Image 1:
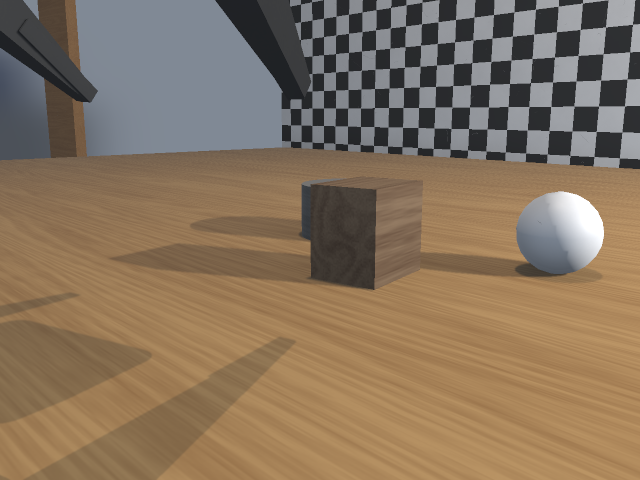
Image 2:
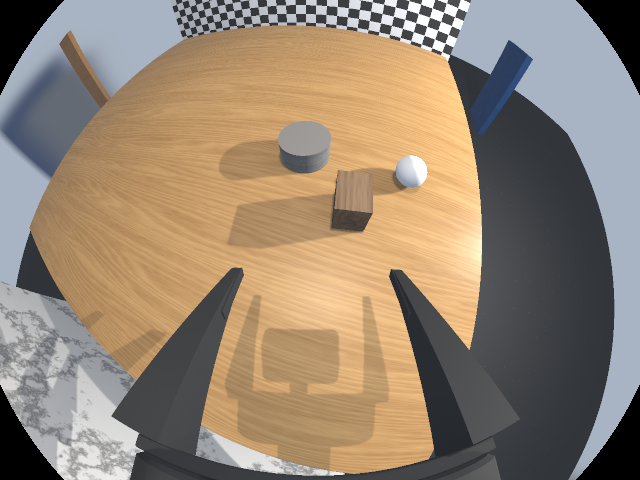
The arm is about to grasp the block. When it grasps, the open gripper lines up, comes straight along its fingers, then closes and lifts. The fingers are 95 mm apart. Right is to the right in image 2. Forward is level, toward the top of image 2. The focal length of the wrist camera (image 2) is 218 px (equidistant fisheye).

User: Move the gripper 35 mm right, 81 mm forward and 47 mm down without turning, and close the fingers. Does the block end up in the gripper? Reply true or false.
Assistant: true

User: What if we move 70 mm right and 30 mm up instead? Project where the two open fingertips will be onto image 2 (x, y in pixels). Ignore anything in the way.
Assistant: (362, 260) and (497, 257)

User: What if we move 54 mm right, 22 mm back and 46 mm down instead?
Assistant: (323, 310) and (430, 305)

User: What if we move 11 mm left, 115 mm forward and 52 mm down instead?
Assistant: (262, 175) and (351, 175)

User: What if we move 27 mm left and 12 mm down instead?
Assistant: (214, 273) and (346, 276)

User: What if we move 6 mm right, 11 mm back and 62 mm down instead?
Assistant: (270, 297) and (375, 298)

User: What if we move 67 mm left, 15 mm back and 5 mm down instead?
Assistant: (165, 287) and (285, 297)

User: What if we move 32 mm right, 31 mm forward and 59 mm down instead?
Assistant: (299, 252) and (398, 253)

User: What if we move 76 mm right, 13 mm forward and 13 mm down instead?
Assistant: (356, 258) and (465, 256)
